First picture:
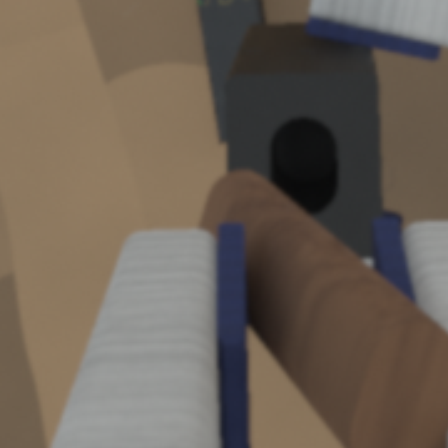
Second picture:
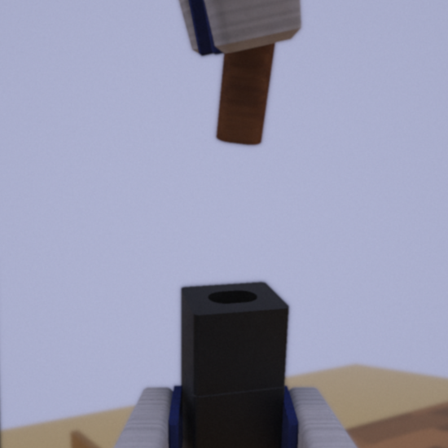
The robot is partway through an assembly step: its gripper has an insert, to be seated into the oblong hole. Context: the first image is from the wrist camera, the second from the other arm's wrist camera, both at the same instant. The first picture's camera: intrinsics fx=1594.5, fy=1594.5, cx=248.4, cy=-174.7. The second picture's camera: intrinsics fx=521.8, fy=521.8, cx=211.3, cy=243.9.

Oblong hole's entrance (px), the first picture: (304, 166)
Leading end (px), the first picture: (235, 224)
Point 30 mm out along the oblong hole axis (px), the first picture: (298, 242)
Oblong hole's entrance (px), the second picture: (232, 296)
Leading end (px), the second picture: (238, 139)
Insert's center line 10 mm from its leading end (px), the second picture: (244, 87)
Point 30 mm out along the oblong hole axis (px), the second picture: (236, 146)
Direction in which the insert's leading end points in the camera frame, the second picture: [-0.09, 0.86, 0.50]
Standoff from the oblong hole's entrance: 31 mm
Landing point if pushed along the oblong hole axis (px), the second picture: (234, 287)
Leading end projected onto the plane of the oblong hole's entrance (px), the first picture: (253, 149)

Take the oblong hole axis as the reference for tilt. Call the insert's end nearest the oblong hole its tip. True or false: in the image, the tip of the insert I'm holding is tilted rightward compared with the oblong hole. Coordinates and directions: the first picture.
False

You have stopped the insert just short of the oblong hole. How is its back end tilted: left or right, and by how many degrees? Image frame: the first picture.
Right, 15.7°

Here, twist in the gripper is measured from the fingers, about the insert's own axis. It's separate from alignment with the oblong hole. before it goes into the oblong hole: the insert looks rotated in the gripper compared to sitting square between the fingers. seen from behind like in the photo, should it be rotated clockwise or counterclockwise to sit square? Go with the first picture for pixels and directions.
counterclockwise

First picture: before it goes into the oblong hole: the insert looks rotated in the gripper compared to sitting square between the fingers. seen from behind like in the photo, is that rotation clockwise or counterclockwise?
clockwise

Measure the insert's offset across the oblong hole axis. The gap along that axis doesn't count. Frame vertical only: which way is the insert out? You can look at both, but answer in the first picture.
Toward the top

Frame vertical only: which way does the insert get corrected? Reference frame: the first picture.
Toward the bottom

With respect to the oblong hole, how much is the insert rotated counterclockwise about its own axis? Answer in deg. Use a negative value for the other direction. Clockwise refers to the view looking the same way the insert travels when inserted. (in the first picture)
-18.7

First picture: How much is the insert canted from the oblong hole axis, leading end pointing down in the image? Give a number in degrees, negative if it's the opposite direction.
1.2
